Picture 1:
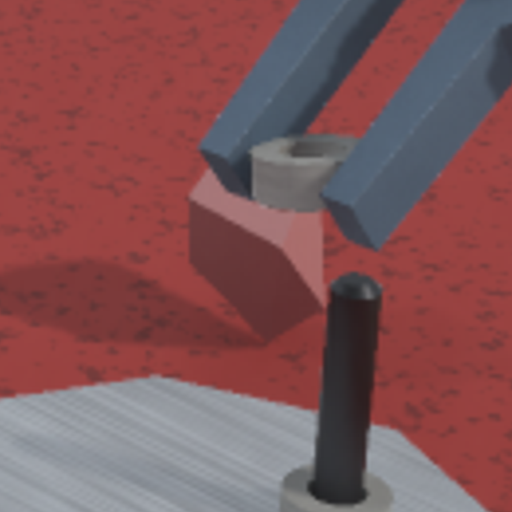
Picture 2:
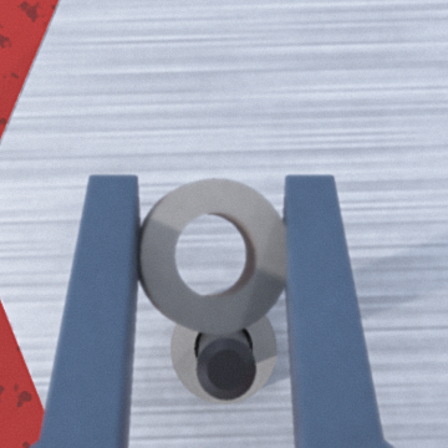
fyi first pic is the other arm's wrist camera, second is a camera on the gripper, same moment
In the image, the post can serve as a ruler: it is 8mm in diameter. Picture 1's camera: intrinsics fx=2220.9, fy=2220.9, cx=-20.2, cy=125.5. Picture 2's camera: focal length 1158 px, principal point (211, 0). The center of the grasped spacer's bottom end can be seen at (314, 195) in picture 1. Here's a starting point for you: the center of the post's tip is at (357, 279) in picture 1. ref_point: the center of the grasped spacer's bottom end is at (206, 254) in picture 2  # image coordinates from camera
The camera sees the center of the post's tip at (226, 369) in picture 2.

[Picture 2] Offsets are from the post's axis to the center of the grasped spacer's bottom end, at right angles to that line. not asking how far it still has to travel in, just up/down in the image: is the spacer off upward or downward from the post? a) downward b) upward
b

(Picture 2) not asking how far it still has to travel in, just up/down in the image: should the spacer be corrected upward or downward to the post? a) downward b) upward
a

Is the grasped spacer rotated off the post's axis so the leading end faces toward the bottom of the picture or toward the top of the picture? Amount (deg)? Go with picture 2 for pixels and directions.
0°

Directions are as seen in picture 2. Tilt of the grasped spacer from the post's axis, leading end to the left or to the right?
Left
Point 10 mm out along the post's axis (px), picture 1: (362, 218)
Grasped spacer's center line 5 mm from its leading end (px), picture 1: (312, 162)
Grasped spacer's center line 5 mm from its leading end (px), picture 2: (213, 254)
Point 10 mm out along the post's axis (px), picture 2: (227, 377)
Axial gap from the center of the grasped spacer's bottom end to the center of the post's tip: 18.1 mm
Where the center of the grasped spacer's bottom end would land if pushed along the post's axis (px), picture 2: (207, 254)
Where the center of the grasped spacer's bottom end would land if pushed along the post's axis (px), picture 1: (304, 310)
